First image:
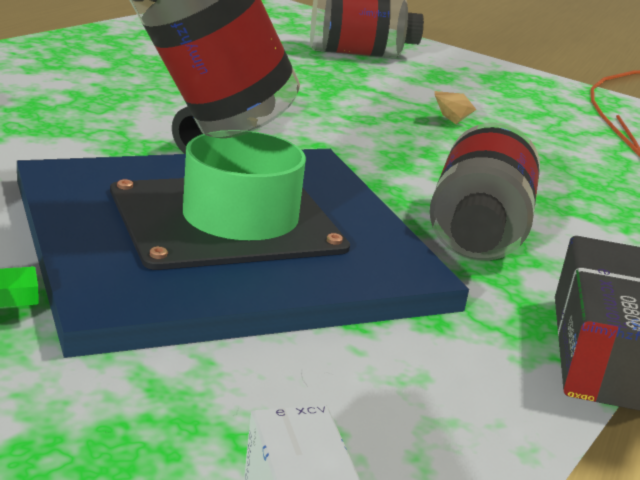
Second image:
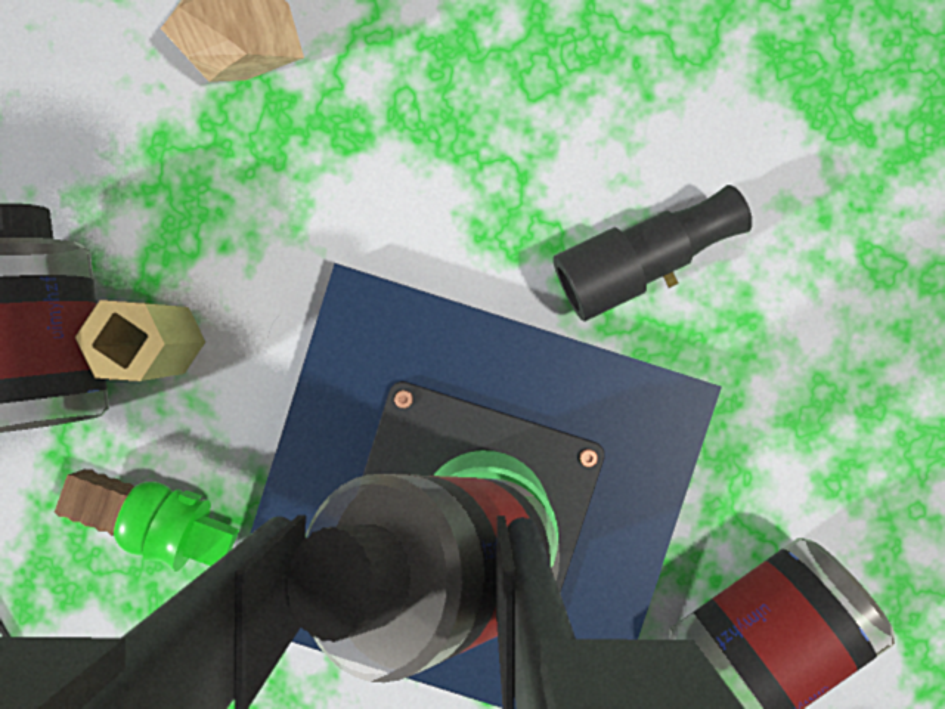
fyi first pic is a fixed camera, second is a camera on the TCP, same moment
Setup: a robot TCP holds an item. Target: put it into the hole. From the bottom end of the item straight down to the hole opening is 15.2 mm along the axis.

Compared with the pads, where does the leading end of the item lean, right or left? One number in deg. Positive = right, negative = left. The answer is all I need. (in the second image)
27
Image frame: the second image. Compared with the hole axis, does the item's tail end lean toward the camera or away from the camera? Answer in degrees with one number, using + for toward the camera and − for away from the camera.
16
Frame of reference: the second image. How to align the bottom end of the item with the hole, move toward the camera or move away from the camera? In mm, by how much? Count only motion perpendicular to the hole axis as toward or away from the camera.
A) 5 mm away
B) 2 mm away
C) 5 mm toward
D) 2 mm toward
B
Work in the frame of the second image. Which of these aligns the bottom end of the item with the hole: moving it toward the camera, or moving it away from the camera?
away
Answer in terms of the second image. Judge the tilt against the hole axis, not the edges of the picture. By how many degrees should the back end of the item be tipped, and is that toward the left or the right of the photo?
26°, toward the right.
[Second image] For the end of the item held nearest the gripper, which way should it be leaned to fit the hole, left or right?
right
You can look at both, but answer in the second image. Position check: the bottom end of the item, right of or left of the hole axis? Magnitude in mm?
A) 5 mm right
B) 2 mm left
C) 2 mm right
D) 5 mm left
C
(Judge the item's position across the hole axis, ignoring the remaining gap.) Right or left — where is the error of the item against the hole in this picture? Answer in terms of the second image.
Right
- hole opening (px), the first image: [246, 151]
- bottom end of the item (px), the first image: [252, 109]
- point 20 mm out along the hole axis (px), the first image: [251, 99]
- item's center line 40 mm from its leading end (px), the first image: [201, 10]
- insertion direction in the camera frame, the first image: [-0.12, 0.88, 0.45]
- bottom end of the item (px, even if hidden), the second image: [494, 551]
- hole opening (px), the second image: [485, 539]
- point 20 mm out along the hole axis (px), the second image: [486, 564]
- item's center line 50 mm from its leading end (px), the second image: [389, 571]
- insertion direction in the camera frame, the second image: [0.00, -0.03, 1.00]
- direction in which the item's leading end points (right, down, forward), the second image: [0.45, 0.19, 0.87]
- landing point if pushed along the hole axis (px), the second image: [492, 533]
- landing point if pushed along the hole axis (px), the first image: [248, 149]
